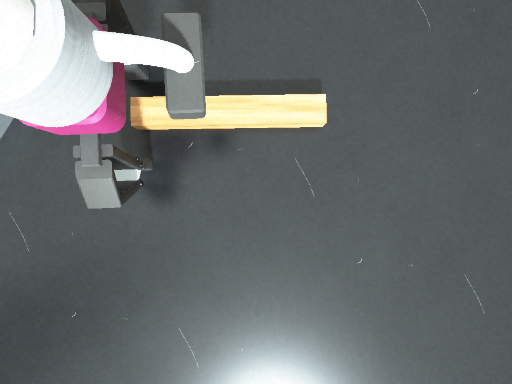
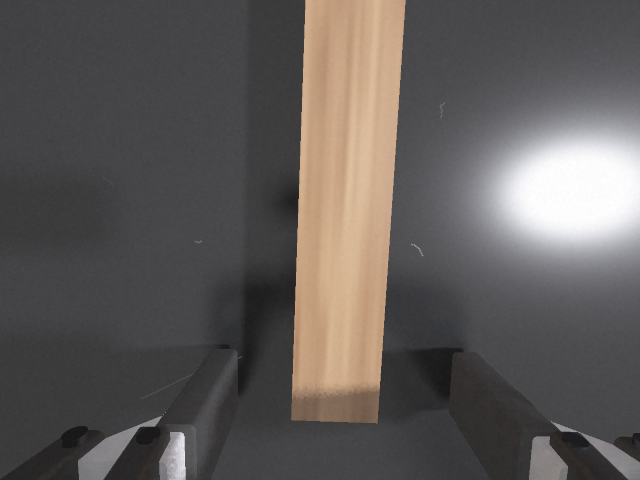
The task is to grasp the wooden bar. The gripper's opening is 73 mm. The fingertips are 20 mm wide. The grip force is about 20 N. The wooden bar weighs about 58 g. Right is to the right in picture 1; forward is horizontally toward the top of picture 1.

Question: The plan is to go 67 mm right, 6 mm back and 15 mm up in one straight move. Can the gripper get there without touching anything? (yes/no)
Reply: yes
